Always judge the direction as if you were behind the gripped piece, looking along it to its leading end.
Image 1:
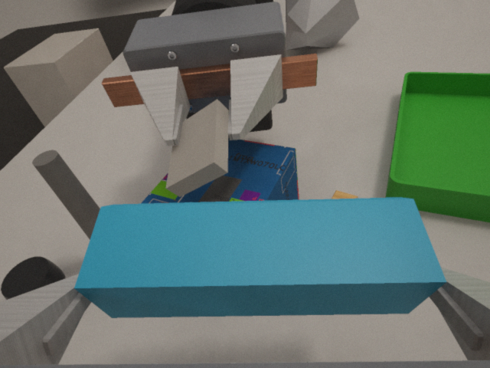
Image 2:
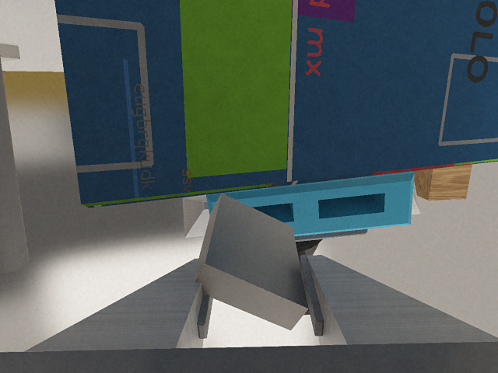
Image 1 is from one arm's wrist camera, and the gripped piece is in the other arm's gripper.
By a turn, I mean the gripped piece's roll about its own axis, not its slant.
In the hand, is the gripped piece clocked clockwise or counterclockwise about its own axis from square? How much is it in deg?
clockwise, 30°

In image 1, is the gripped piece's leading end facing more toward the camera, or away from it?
toward
